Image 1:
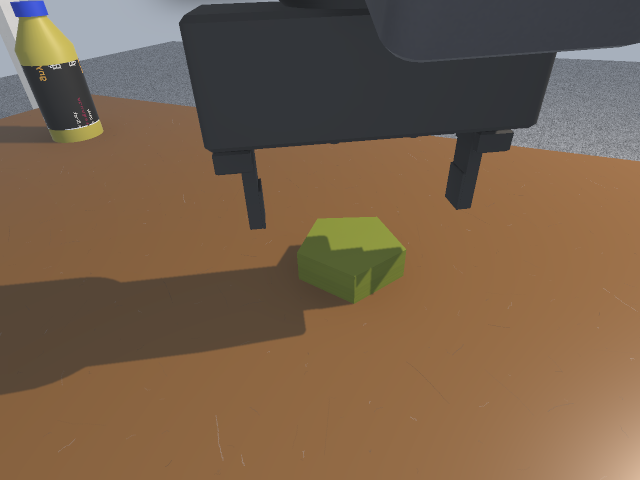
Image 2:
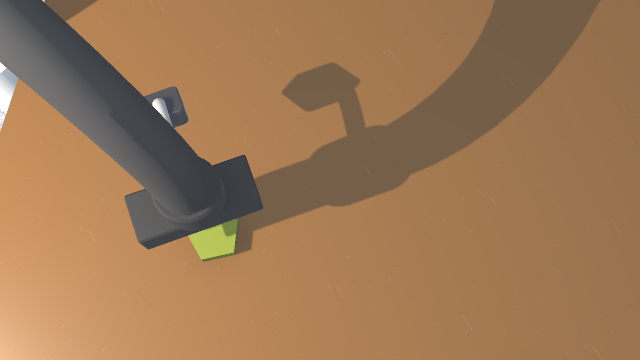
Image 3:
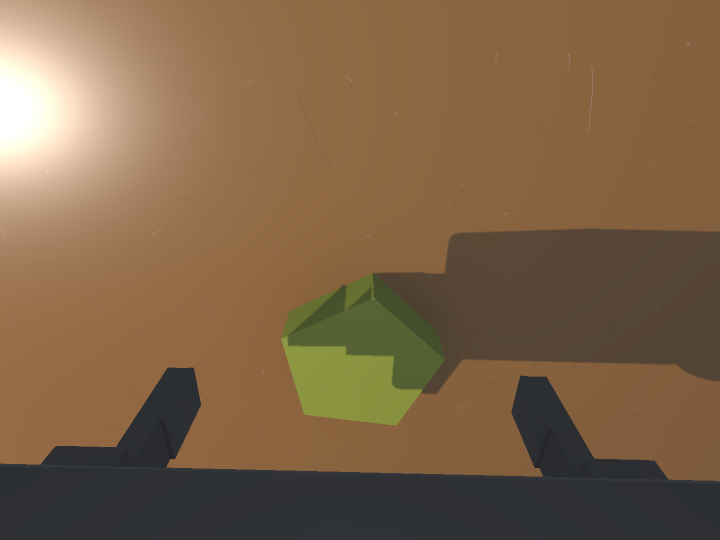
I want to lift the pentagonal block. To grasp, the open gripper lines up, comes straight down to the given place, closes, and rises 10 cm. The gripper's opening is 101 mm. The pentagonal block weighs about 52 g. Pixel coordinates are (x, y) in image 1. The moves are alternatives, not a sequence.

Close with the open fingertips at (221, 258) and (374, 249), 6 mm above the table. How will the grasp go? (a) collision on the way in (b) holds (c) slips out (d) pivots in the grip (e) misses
a

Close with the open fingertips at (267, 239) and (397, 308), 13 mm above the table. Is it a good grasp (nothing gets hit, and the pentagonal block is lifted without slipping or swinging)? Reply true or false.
true

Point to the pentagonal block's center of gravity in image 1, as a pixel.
(350, 254)

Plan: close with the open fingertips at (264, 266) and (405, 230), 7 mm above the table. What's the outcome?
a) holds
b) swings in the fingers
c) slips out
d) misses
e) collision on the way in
a

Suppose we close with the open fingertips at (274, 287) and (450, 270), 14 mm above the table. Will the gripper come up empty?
Yes

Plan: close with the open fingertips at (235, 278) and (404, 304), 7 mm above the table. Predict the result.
It slips out as the fingers close.

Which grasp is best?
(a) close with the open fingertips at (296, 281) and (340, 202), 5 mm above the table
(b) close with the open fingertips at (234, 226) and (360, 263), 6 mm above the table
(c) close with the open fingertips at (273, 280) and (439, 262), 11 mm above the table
(c)

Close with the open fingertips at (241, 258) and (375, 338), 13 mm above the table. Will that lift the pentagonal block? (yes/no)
no

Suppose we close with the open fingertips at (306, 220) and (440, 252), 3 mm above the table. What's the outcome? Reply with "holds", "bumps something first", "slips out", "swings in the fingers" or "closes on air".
slips out

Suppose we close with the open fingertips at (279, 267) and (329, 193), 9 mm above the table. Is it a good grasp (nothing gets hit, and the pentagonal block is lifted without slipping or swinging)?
No.
